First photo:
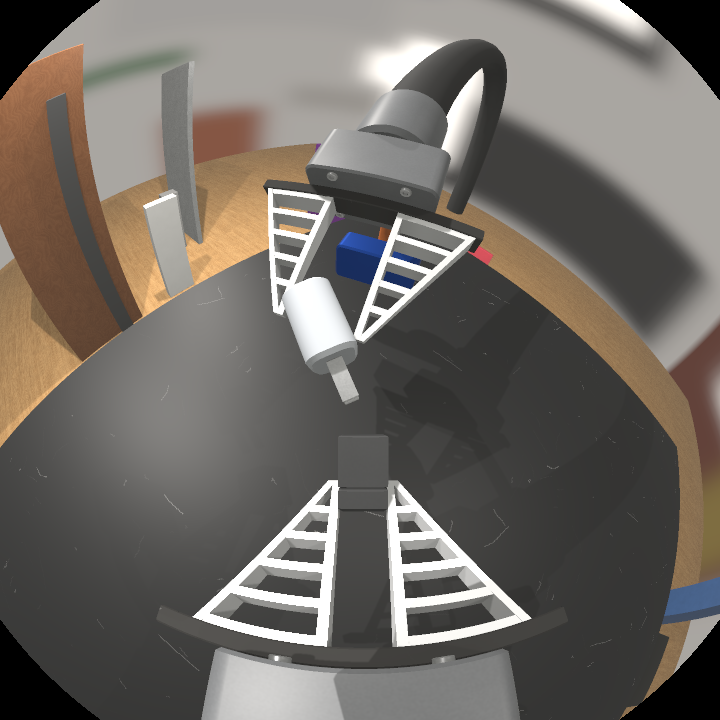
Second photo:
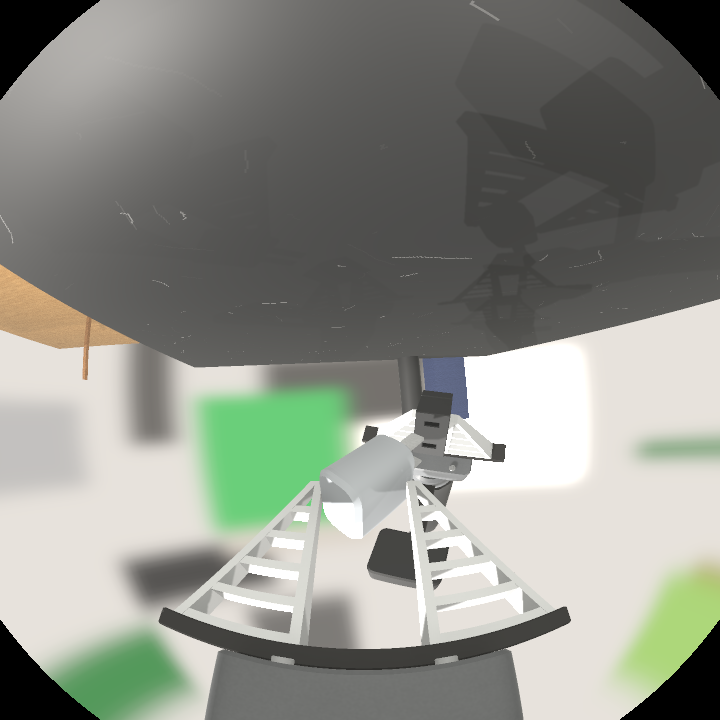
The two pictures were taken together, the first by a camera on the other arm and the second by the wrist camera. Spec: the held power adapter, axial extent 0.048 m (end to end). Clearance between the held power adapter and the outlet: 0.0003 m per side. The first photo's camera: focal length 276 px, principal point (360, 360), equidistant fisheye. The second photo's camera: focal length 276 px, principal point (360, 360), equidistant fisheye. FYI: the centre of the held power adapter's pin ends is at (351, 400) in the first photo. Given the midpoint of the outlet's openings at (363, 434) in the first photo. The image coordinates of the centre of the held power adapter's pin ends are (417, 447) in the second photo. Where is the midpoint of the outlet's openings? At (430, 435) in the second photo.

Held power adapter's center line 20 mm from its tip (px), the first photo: (332, 354)
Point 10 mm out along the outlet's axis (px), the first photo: (363, 408)
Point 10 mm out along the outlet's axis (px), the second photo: (427, 447)
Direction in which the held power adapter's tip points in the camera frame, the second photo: [0.69, -0.25, 0.67]
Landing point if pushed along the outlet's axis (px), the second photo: (421, 432)
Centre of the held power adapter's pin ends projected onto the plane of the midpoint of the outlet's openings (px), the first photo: (351, 434)
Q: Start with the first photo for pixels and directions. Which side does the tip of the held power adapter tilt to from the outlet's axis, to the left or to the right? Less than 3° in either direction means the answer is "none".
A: Right
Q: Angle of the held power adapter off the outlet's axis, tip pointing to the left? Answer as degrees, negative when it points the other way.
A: -24
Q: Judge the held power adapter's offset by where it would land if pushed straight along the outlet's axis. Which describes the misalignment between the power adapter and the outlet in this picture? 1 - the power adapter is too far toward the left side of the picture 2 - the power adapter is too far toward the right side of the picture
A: 1
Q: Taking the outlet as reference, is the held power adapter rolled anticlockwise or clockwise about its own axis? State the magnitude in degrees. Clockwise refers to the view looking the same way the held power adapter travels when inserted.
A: 0°
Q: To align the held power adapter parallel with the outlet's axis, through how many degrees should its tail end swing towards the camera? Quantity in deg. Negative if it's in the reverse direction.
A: -1
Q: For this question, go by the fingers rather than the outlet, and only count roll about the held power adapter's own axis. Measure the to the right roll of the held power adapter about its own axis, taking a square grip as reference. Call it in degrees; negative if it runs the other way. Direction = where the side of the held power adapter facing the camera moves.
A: 1
